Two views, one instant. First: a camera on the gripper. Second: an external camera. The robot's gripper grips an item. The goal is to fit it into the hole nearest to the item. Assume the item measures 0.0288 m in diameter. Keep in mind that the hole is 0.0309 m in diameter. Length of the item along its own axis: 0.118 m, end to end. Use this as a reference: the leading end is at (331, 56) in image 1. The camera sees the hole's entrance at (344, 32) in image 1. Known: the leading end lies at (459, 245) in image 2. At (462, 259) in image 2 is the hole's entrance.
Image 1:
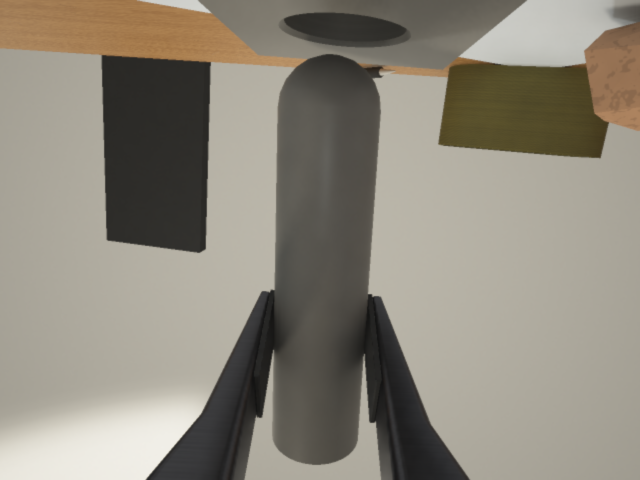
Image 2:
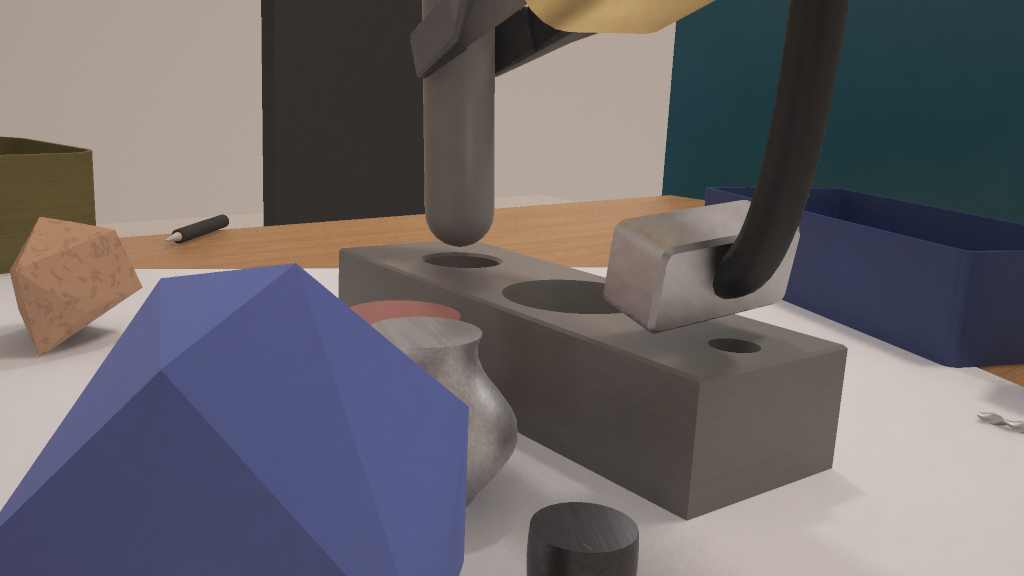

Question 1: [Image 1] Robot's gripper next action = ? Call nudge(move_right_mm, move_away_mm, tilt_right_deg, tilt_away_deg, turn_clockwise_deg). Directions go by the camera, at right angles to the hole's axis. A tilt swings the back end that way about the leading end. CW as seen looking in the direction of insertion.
nudge(2.8, -6.9, -3, 0, 0)
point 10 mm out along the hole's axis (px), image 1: (340, 74)
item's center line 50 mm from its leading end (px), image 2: (459, 124)
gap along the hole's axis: 4.7 mm
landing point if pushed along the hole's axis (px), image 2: (459, 256)
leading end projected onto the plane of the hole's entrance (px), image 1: (333, 37)

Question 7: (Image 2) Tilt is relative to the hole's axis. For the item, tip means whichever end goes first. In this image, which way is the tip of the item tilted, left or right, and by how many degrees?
Right, 2.3 degrees
